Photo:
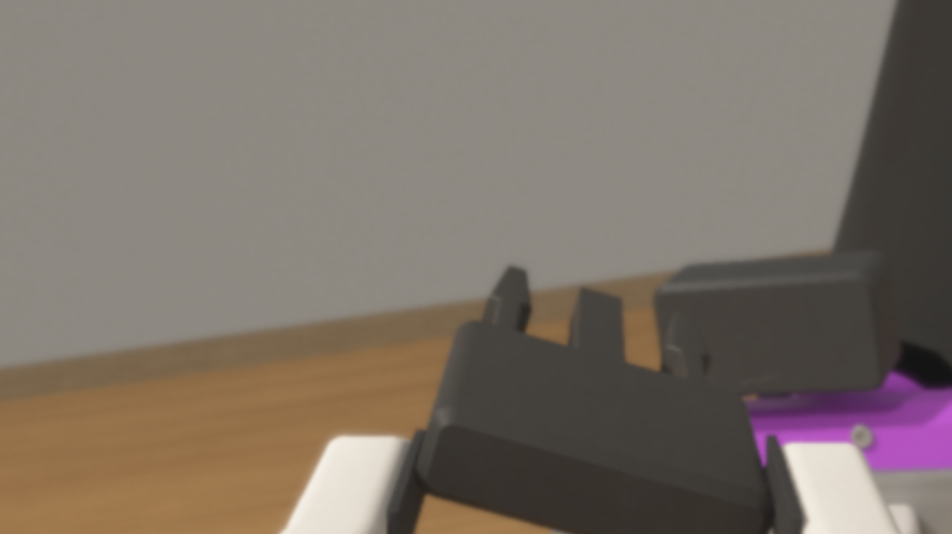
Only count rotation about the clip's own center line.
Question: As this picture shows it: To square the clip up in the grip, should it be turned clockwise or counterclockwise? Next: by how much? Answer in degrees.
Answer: 15.7° counterclockwise
